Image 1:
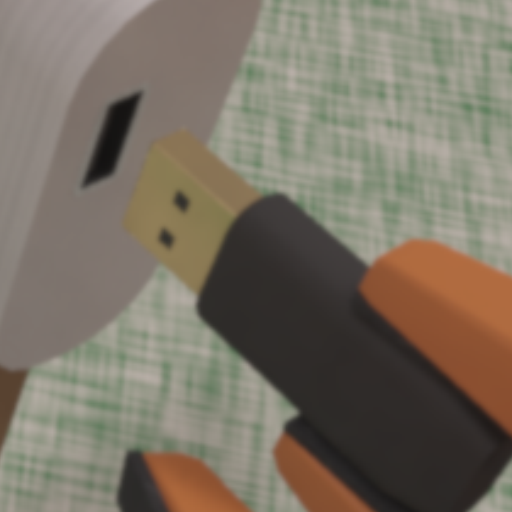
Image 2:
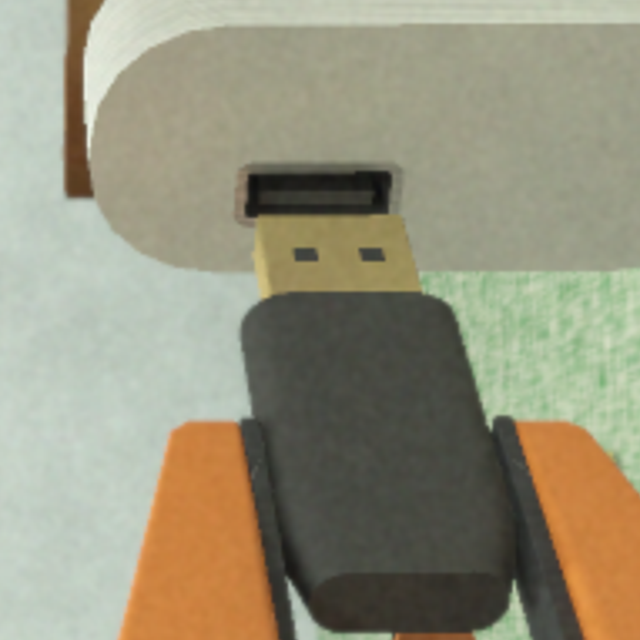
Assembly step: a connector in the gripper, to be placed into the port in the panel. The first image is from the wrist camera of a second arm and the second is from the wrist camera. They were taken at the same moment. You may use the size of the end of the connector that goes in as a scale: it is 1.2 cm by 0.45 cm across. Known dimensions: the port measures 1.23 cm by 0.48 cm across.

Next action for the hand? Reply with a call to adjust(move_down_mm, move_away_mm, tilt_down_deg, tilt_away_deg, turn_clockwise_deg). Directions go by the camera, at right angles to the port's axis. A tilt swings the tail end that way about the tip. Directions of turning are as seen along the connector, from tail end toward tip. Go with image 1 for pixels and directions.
adjust(0.0, 0.0, 0, 0, 0)
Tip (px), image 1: (151, 176)
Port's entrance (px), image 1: (110, 140)
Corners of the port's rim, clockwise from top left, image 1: (108, 104), (144, 88), (113, 175), (78, 190)
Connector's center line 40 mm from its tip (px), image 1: (465, 459)
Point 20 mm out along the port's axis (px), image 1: (251, 266)
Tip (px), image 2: (327, 236)
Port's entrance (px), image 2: (318, 194)
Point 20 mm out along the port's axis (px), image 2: (350, 341)
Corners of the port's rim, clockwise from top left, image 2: (247, 171), (393, 171), (387, 217), (244, 217)
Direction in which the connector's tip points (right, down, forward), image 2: [0.01, -0.57, 0.82]
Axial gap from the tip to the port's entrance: 6.0 mm
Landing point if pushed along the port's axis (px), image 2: (318, 194)
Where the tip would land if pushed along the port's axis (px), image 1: (110, 140)
